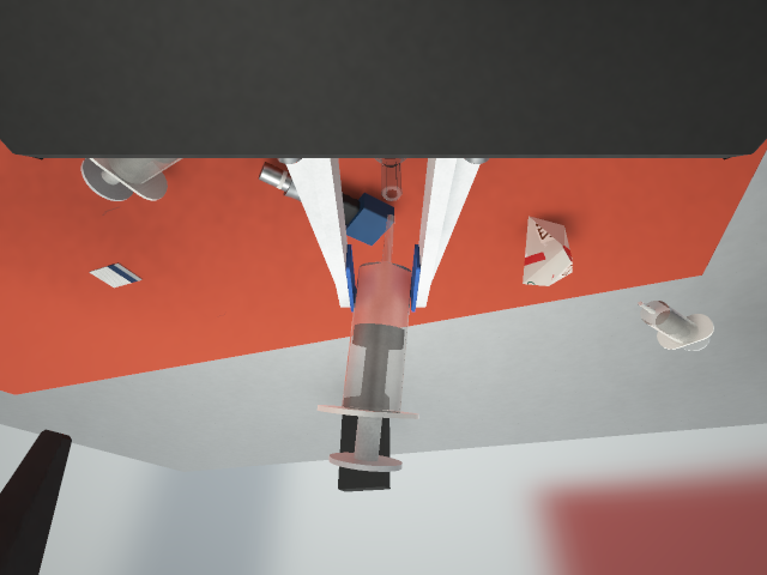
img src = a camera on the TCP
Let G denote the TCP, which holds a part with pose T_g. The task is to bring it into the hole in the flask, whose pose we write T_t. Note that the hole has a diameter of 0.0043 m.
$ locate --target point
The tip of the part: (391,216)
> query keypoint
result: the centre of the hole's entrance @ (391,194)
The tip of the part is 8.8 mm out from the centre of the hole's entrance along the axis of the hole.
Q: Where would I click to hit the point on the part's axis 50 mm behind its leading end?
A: (377,350)
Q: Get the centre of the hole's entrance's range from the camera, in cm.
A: 15.3 cm
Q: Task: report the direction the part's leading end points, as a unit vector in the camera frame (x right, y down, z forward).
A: [0.10, -0.96, 0.26]
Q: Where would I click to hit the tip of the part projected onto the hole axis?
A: (392,210)
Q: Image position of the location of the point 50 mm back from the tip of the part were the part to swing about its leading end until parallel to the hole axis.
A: (393,334)
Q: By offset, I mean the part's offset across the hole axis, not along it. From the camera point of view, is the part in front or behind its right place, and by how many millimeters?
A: Behind, 3.1 mm
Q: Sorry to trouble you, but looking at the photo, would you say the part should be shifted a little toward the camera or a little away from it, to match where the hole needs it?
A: toward
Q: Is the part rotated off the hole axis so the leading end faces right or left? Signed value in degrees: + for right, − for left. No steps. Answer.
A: 6
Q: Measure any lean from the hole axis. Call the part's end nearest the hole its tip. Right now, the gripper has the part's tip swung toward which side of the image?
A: Right
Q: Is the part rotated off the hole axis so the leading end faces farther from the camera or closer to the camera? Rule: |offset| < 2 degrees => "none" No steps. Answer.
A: closer
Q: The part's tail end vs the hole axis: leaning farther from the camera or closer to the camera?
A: farther
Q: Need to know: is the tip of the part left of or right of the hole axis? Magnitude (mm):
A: left, 0.3 mm
